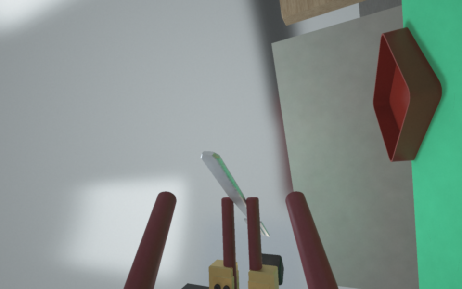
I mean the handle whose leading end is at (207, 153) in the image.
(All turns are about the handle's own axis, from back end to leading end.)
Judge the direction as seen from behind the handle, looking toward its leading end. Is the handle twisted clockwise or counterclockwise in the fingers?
counterclockwise
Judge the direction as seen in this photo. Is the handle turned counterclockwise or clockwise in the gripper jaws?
clockwise
